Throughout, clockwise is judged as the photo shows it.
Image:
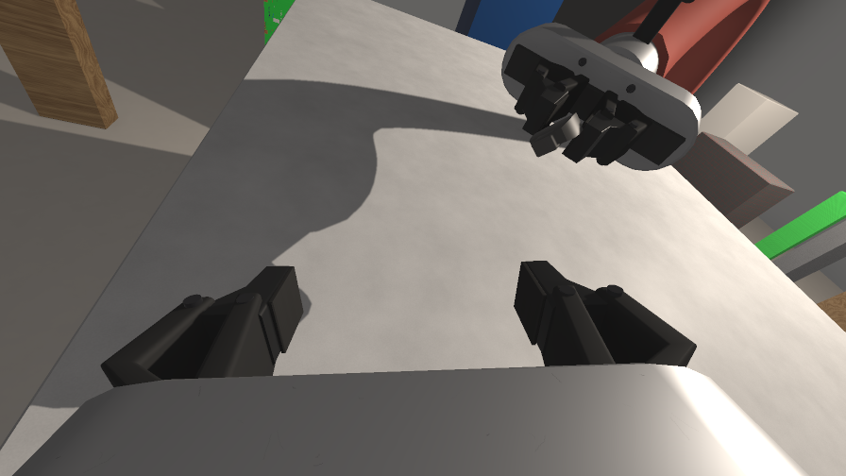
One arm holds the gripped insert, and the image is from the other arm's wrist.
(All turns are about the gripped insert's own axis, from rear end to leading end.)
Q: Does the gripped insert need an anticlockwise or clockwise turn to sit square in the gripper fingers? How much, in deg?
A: anticlockwise, 31 degrees
